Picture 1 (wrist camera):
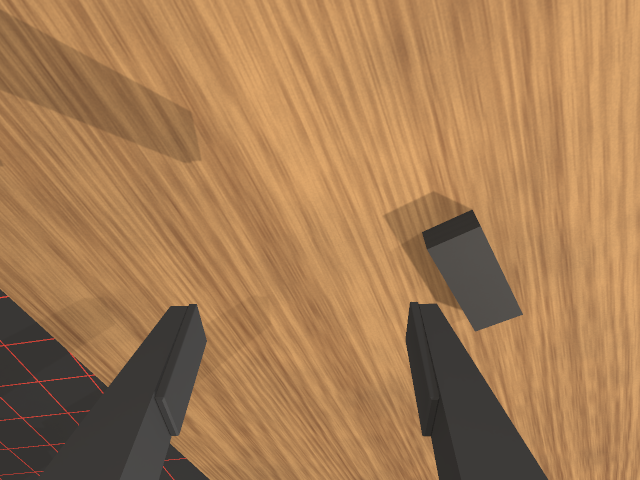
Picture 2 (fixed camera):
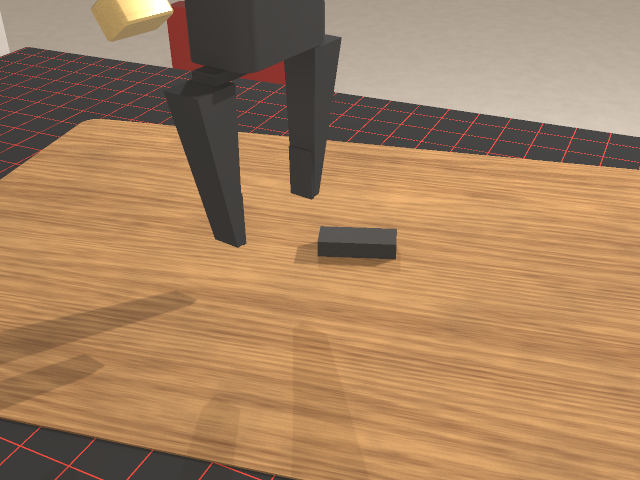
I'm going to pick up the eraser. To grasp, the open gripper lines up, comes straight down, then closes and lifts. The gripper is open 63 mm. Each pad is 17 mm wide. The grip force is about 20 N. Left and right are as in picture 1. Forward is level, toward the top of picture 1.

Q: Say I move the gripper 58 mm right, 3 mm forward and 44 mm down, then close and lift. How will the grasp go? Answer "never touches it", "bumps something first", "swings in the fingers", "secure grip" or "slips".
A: secure grip
